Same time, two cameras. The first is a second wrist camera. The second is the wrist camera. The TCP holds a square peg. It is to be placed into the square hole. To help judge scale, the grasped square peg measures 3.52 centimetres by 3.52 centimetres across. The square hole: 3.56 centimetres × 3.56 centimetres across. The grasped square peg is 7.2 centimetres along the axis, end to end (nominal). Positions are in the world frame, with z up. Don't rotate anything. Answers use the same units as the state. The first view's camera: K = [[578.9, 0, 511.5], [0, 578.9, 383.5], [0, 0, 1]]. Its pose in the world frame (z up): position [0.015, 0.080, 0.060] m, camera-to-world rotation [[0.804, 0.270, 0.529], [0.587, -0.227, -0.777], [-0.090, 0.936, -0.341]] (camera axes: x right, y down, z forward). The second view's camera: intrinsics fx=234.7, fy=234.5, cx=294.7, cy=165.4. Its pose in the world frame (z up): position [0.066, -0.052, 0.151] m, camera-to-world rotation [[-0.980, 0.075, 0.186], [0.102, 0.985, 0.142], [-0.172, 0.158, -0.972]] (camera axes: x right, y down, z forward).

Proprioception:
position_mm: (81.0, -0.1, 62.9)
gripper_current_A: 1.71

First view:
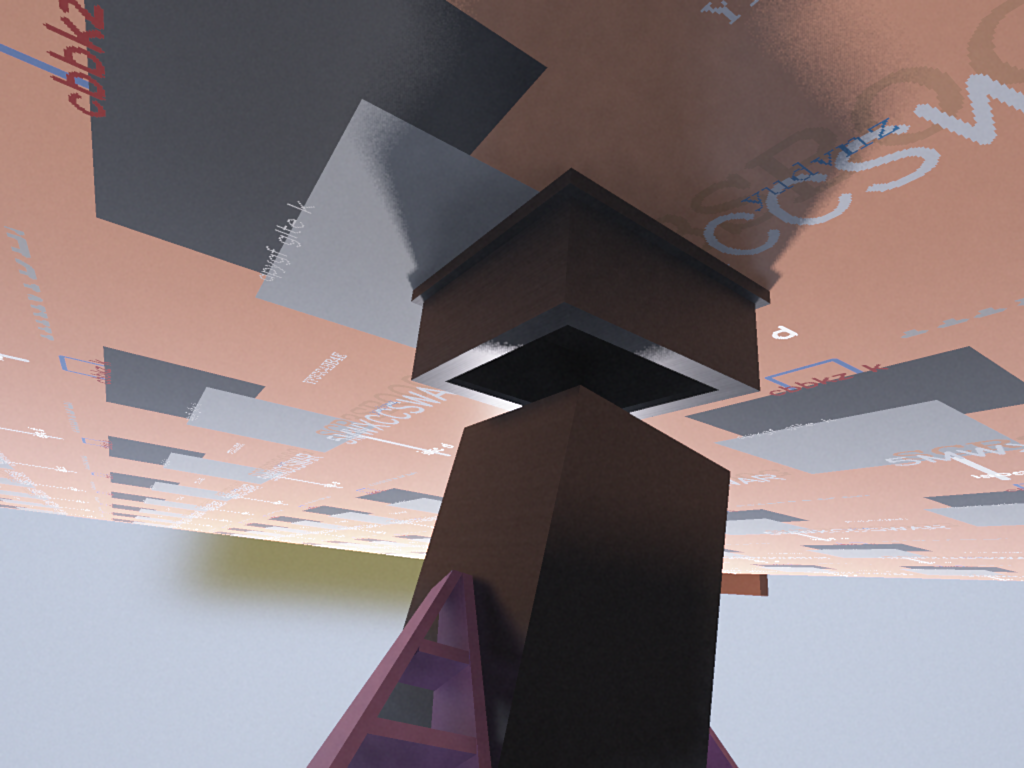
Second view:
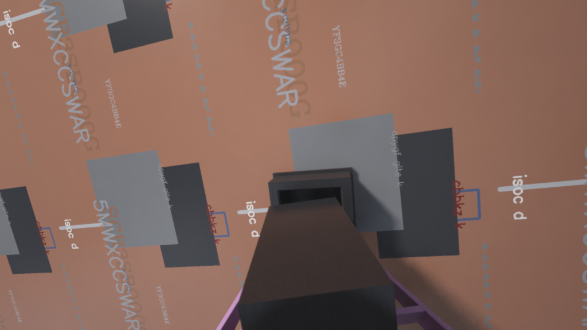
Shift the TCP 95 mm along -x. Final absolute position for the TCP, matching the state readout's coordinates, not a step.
(-14.0, -0.1, 62.9)
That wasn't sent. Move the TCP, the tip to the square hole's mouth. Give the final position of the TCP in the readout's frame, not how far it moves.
(79.1, -2.6, 50.5)
